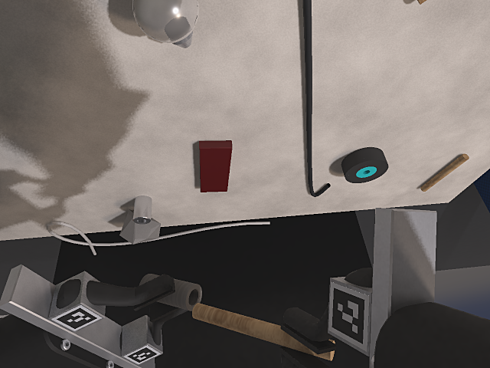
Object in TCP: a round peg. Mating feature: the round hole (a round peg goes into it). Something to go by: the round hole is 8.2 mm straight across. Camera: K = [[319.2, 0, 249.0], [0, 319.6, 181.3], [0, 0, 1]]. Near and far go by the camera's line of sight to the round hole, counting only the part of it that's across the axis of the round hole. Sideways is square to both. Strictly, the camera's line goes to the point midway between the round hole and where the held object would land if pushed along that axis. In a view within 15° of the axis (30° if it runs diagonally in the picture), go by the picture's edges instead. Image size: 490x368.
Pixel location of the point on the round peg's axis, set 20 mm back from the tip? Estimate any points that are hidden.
(232, 321)

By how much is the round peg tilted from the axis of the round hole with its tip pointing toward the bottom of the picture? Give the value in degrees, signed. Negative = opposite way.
-1

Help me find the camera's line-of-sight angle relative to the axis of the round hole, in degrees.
55°

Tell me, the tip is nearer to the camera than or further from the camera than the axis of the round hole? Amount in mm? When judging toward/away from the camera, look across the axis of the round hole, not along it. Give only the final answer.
Nearer, 8.2 mm

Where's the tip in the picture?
(196, 310)

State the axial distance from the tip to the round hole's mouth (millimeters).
9.4 mm

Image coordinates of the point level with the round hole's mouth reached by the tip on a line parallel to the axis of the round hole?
(181, 306)

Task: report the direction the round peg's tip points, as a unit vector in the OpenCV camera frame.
[-0.88, -0.04, 0.48]

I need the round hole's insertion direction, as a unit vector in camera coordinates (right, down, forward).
[-0.88, -0.03, 0.48]

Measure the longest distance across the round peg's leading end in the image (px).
16 px

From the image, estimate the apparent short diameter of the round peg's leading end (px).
8 px

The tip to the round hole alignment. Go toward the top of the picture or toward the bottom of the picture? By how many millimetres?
Up, 5.6 mm

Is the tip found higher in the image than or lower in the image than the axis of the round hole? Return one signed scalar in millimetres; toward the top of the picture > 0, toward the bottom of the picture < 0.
-5.6

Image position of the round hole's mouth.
(194, 297)
